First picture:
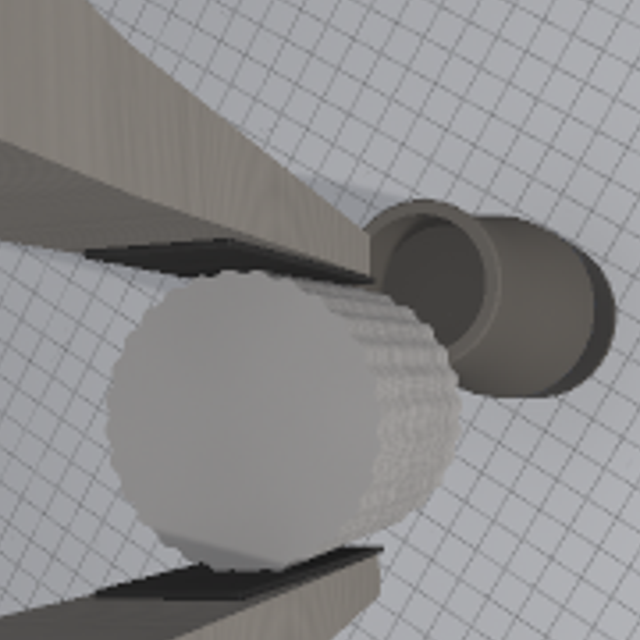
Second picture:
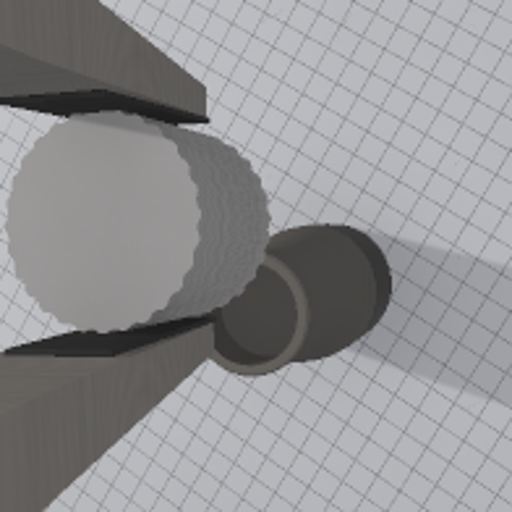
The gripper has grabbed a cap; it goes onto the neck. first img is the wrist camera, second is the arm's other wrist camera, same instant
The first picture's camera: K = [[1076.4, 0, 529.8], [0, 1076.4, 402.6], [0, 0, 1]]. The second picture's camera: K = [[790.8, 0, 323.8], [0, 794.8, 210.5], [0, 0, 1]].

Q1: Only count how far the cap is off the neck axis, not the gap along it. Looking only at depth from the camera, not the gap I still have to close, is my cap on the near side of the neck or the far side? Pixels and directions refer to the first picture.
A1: It's on the near side.
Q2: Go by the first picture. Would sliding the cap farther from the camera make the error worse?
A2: No
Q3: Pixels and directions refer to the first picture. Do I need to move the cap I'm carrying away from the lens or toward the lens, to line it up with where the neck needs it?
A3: I need to move it away from the lens.
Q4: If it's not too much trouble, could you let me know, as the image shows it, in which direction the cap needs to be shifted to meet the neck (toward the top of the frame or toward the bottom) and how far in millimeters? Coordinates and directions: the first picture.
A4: Toward the top of the frame, 20.8 mm
